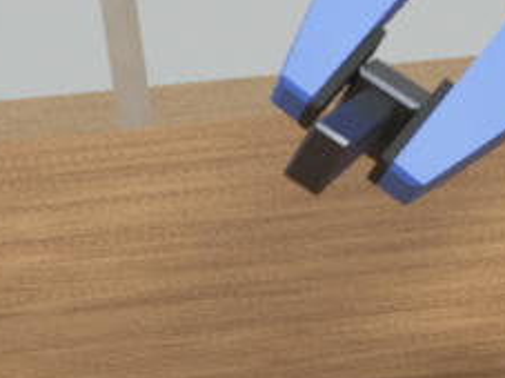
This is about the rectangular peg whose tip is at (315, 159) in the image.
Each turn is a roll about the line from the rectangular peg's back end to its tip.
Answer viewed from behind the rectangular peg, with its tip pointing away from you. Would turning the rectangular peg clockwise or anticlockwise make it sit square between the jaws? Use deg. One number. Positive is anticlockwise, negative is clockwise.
+5
